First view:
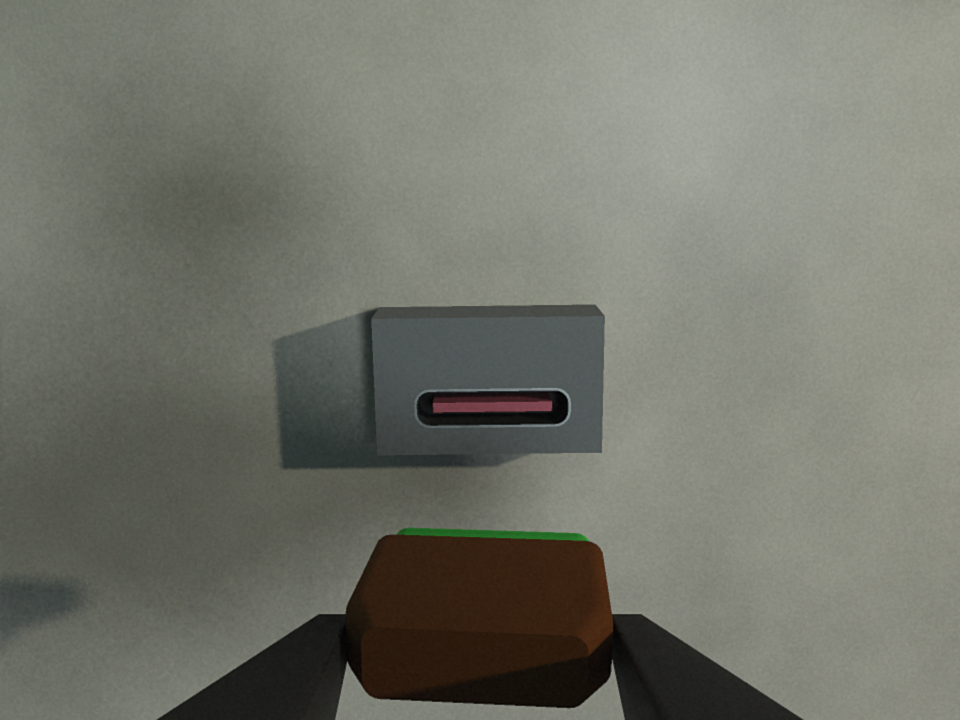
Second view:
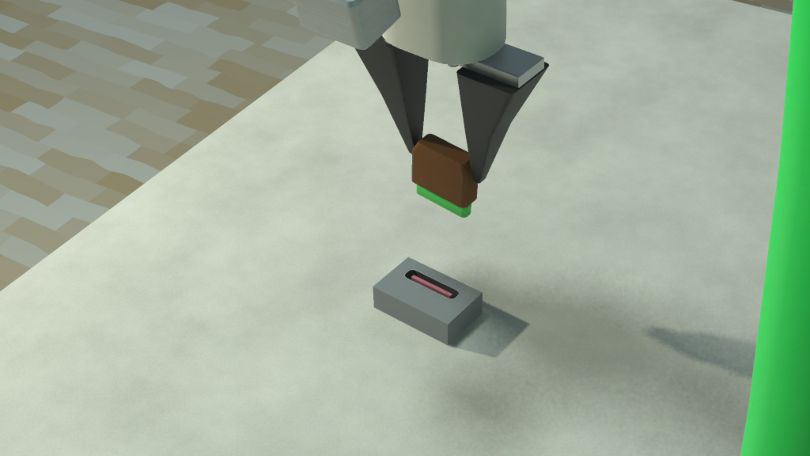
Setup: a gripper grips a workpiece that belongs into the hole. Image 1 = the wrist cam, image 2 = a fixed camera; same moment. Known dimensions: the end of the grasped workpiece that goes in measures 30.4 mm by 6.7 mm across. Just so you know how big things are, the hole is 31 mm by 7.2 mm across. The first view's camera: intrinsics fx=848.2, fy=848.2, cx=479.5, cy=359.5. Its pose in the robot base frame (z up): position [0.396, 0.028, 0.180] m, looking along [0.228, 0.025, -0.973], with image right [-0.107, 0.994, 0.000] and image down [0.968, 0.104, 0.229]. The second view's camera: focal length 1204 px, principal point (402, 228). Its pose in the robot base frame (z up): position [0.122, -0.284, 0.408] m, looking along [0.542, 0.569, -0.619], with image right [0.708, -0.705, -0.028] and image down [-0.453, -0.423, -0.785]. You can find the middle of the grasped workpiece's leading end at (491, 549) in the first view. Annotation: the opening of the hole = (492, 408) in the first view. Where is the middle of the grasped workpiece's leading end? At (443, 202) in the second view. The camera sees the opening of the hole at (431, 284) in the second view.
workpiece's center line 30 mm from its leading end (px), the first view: (475, 654)
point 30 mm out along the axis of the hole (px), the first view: (495, 458)
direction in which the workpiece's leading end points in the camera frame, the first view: [0.08, -0.20, 0.98]
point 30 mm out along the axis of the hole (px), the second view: (430, 237)
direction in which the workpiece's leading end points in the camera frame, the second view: [-0.01, 0.74, 0.68]
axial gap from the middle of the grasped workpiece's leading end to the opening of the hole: 45.9 mm
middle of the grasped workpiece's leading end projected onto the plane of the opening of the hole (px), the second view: (443, 275)
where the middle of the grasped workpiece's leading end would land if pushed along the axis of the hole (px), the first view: (488, 450)
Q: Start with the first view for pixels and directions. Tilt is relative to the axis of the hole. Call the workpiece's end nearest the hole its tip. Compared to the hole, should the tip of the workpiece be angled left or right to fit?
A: Left.
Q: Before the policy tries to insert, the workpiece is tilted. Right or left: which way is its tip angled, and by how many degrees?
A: Right, 4 degrees
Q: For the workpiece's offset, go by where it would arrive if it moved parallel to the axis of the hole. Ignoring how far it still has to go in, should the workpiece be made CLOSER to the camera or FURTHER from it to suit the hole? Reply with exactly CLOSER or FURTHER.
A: CLOSER
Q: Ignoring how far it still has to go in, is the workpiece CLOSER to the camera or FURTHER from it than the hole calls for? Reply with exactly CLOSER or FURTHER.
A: FURTHER
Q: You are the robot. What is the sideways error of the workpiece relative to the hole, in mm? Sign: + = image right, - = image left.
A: -1.1 mm
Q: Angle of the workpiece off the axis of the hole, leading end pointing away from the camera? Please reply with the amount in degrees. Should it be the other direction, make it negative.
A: 2
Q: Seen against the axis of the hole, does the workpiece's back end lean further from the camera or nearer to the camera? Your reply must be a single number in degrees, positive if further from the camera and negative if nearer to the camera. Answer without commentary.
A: -2
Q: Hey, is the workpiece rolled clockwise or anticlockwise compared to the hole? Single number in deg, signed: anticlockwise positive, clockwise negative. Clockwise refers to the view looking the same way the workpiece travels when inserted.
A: -1
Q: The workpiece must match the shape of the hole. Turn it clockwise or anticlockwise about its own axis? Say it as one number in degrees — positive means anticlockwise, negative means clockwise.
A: 1
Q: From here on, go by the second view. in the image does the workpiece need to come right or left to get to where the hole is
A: left
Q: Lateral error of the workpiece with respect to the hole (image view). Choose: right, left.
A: Right
